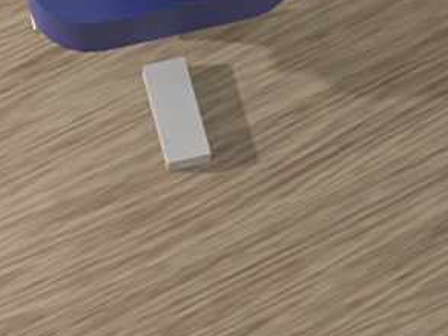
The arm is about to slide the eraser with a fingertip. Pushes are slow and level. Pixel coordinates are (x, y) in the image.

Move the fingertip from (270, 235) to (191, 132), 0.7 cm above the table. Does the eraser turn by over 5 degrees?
No
